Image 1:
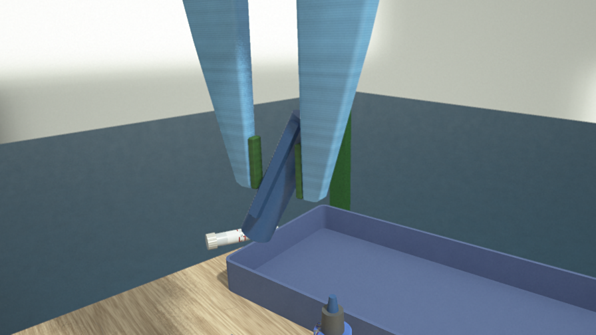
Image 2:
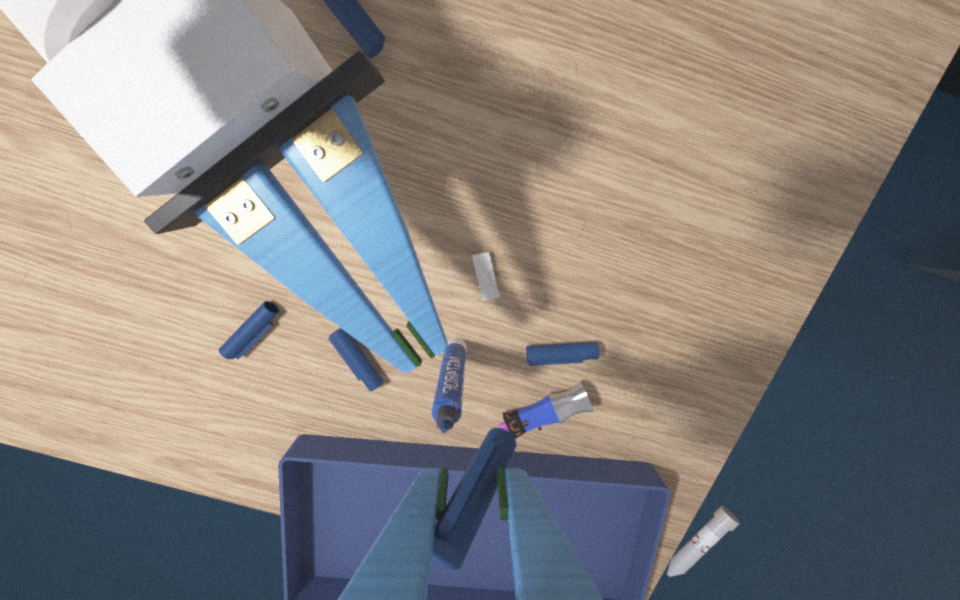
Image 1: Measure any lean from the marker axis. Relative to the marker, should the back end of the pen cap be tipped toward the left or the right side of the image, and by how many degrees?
Toward the left side, 25 degrees
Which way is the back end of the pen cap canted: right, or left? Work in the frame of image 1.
It's canted right.
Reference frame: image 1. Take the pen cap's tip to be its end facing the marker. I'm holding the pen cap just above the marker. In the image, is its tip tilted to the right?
No
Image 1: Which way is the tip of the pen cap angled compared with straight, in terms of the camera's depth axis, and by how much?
Away from the camera, 6°
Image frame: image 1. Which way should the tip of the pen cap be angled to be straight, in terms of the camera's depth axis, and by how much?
Toward the camera, 6°
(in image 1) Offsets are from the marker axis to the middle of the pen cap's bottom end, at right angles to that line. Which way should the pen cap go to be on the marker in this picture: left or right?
right
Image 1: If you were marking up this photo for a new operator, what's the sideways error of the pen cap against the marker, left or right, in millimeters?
Left, 26.3 mm
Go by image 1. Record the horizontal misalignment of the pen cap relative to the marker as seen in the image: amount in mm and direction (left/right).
26.3 mm left
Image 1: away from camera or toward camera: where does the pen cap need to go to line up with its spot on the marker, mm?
toward camera, 2.8 mm
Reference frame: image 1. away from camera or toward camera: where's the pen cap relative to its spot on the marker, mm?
away from camera, 2.8 mm
